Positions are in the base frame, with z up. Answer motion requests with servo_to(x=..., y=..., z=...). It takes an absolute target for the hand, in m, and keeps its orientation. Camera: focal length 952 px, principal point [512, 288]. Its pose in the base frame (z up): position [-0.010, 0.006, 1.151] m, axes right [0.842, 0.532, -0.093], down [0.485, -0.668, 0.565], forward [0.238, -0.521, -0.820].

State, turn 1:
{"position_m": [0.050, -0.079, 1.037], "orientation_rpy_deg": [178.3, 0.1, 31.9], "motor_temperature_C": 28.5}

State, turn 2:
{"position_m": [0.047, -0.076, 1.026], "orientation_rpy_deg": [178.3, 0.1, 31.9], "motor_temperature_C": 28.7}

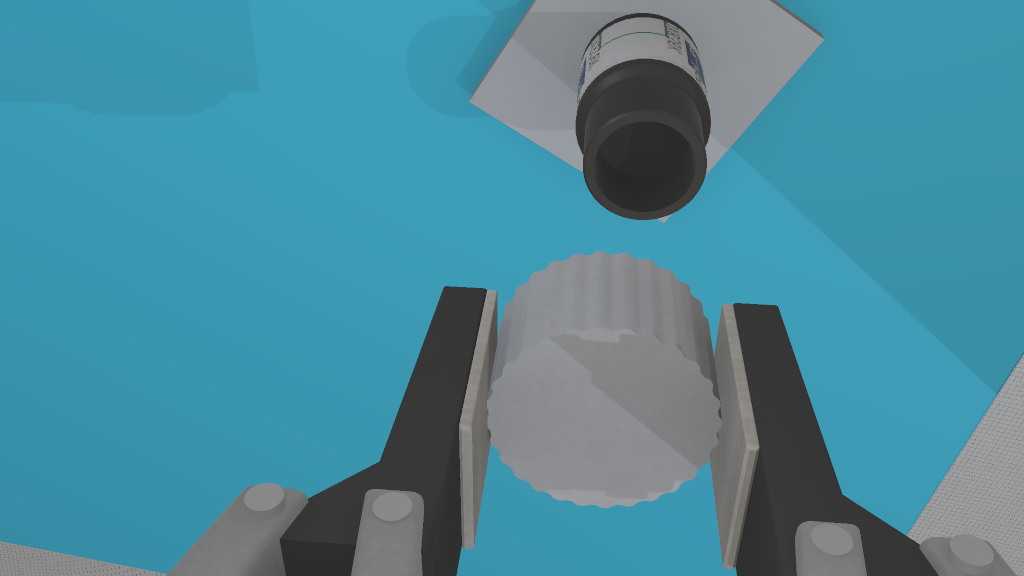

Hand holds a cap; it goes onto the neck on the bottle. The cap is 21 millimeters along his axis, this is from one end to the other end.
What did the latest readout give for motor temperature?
28.7 C
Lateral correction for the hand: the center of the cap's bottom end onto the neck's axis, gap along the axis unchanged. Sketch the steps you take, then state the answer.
Now at [0.047, -0.076, 1.026]
Move by [0.011, 0.000, 0.000]
x: 0.047 + 0.011 = 0.058
y: -0.076 + 0.000 = -0.076
z: 1.026 + 0.000 = 1.026
So: servo_to(x=0.058, y=-0.076, z=1.026)
